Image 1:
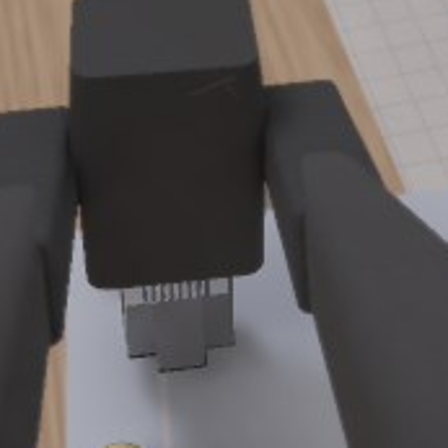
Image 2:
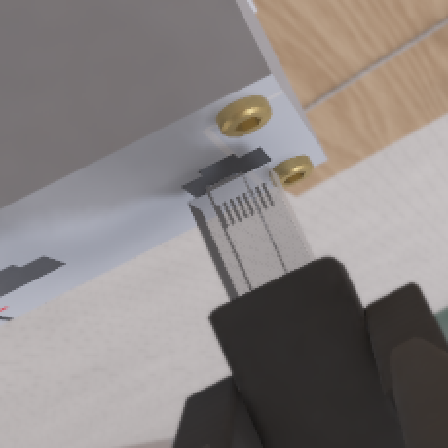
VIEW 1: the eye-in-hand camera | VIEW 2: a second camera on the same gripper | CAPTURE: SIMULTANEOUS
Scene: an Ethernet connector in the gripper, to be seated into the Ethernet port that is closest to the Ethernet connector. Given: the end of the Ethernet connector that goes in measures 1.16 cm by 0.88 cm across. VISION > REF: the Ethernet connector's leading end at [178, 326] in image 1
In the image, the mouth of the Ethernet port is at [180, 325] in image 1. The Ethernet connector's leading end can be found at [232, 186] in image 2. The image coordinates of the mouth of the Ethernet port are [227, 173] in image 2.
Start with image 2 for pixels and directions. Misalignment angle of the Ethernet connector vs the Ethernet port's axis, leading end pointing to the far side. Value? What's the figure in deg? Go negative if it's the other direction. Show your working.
If it were straight, the Ethernet connector would be seen about 71° from end-on
It's seen about 74° from end-on
Its tail end leans 74 - 71 = 3° to the far side, so its leading end points to the near side
Final answer: -3
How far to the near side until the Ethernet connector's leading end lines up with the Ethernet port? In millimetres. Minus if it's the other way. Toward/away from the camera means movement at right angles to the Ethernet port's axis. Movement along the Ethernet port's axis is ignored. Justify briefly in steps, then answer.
Image 2: leading end at [232, 186], Ethernet port at [227, 173]
Image 1: leading end at [178, 326], Ethernet port at [180, 325]
Let g be the gap along the axis, d the offset away from image 2's camera, and s the offset to the right in image 2
s ≈ -0.1 mm
In image 2 it looks 2.0 mm out along the axis: 0.94 g + 0.34 d = 2.0
In image 1 it looks -0.1 mm out along the axis: 0.55 g + 0.82 d + 0.13 s = -0.1
Solving: g = 2.9 mm, d = -2.0 mm
Final answer: -2.0
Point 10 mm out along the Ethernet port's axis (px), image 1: [175, 271]
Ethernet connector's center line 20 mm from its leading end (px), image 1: [172, 201]
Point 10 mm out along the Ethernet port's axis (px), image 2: [257, 236]
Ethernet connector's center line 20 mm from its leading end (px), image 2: [292, 320]
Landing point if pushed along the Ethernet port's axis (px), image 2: [224, 169]
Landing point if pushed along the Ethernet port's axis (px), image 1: [179, 340]
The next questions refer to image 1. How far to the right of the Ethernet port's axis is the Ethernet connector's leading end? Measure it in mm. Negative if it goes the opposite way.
-0.2
